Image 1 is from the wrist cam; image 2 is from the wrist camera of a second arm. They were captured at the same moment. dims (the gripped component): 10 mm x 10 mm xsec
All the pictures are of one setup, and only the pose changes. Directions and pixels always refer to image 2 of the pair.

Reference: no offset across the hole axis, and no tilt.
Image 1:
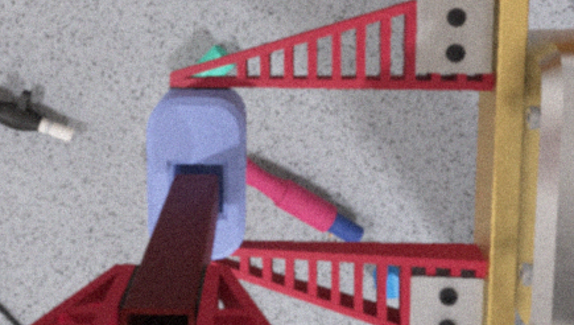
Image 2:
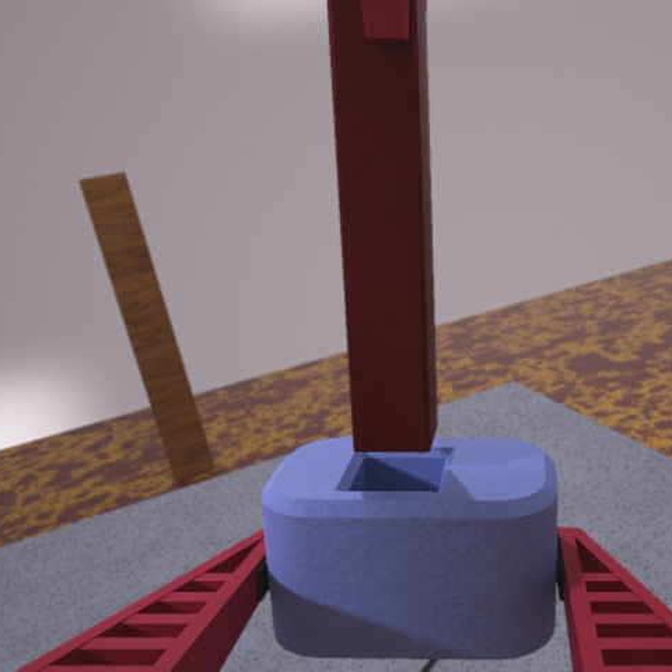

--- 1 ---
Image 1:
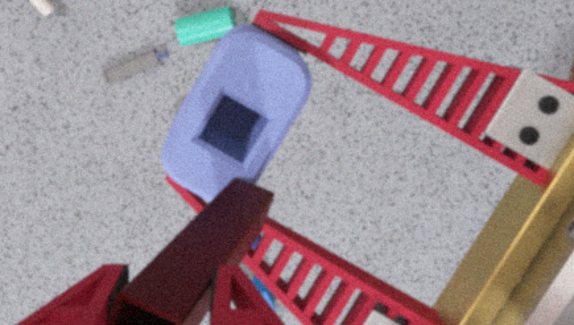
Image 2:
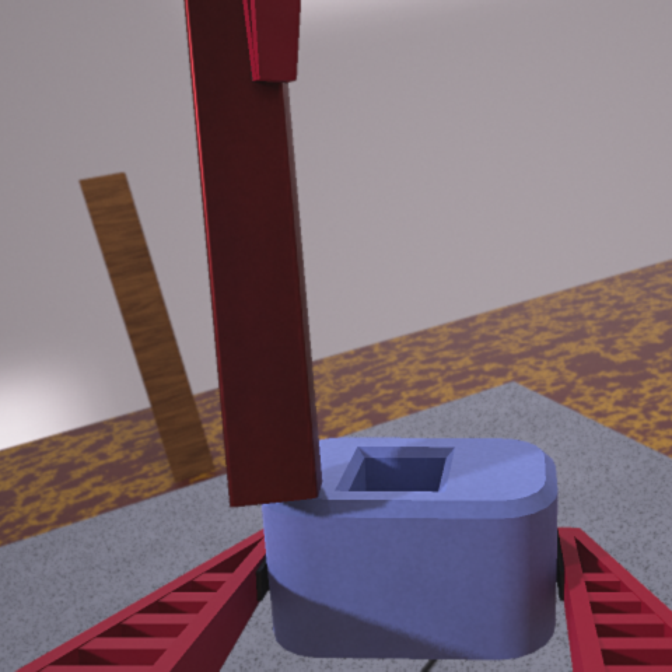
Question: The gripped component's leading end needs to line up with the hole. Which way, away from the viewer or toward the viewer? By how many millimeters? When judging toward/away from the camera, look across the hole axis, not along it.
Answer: 7.6 mm away
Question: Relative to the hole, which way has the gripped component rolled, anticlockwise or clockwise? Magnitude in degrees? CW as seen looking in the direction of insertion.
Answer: 12° anticlockwise
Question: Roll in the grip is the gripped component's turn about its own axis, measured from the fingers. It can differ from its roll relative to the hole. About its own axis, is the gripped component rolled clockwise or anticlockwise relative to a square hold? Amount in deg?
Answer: 18° clockwise
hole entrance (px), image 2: [398, 467]
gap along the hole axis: 1.6 mm

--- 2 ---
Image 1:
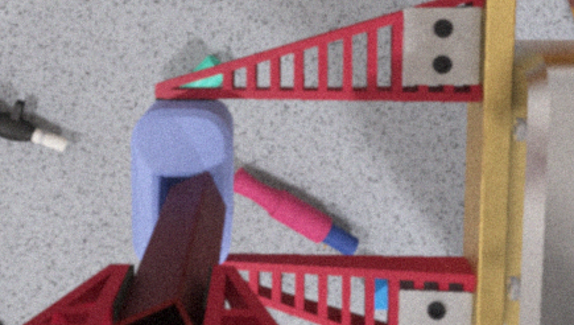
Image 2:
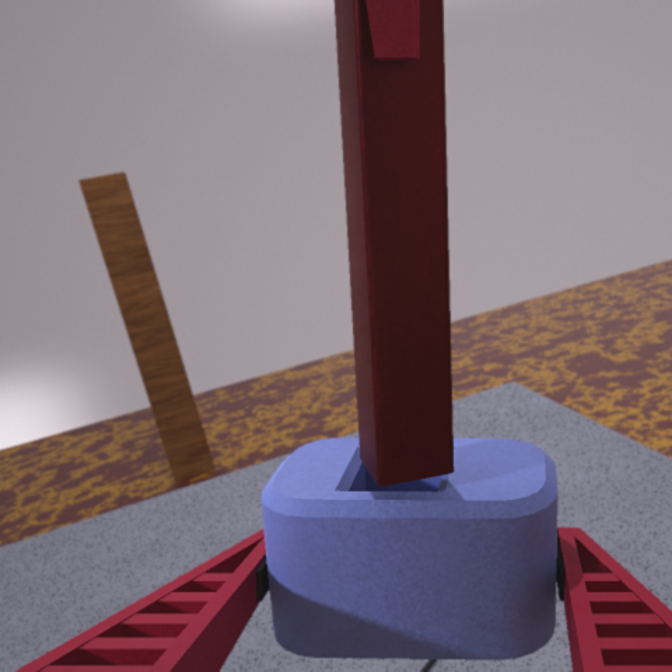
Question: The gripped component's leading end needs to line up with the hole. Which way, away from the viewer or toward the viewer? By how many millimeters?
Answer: 4.0 mm away
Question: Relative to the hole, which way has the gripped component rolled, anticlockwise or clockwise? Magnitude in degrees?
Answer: 26° anticlockwise
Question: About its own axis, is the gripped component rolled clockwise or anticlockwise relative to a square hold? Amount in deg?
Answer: 26° anticlockwise
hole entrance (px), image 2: [398, 467]
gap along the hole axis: 2.2 mm

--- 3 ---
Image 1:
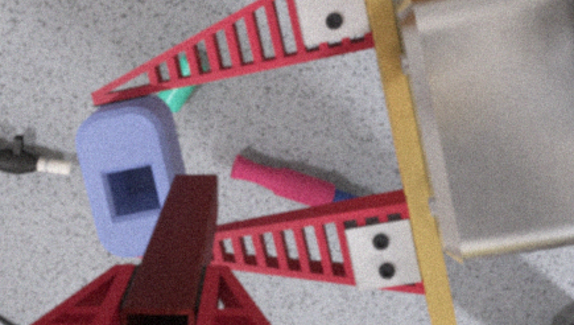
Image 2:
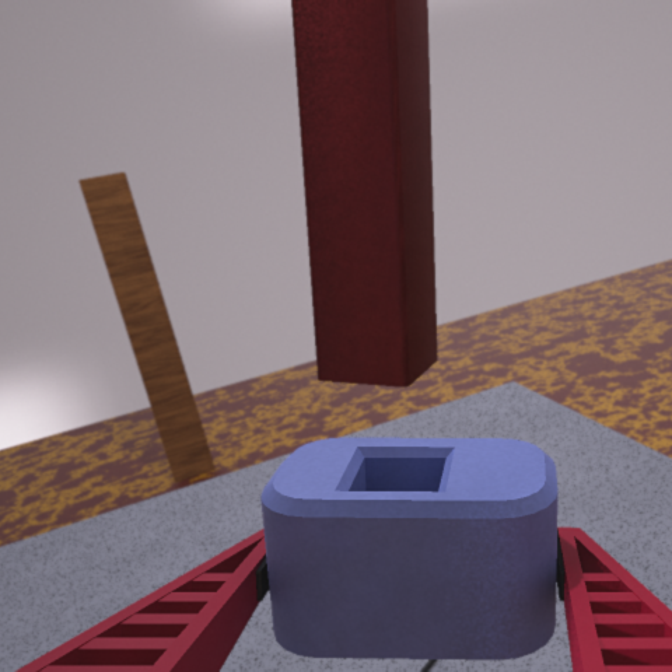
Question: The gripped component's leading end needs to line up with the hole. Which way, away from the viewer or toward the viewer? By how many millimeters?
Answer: 18.4 mm away
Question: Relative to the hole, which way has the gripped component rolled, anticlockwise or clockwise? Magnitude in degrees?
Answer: 12° clockwise
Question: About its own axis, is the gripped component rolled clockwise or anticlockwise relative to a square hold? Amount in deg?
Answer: 0°
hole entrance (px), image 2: [398, 467]
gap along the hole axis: 19.9 mm

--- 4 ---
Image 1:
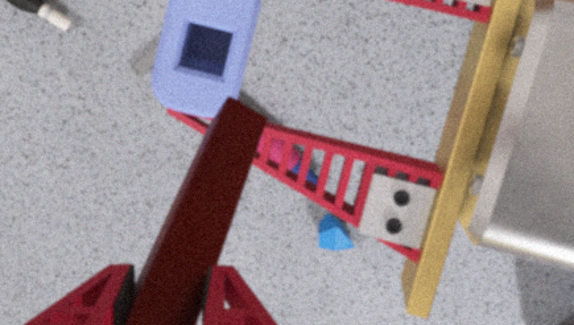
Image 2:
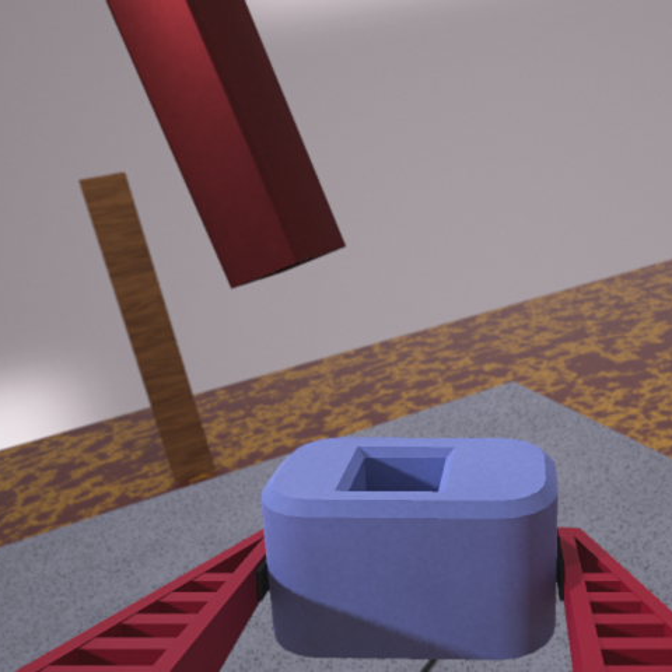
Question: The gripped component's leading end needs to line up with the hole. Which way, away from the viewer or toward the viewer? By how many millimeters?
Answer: 9.3 mm away
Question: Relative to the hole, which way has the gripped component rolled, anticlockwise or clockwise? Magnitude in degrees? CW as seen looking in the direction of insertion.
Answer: 17° clockwise
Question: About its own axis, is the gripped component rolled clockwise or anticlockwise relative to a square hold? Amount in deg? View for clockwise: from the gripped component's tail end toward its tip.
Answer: 29° clockwise
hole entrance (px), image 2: [398, 467]
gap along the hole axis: 29.7 mm

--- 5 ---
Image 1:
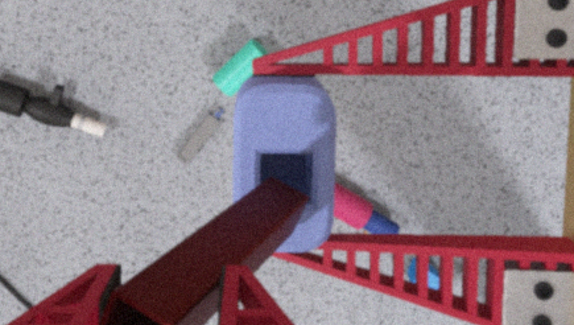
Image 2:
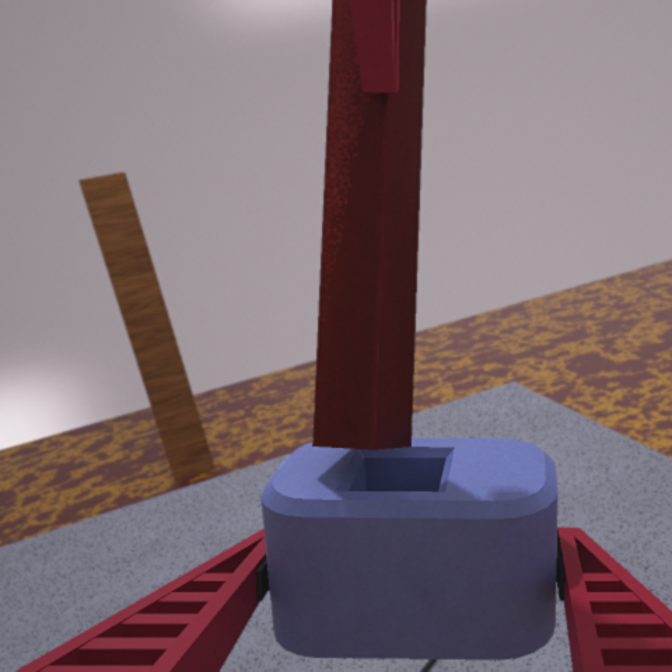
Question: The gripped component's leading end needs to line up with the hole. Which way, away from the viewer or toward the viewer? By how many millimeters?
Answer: 2.2 mm toward
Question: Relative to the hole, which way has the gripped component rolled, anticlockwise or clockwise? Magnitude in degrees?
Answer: 23° clockwise
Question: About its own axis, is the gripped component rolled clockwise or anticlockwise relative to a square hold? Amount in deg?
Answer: 23° clockwise
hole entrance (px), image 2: [398, 467]
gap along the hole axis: 2.5 mm
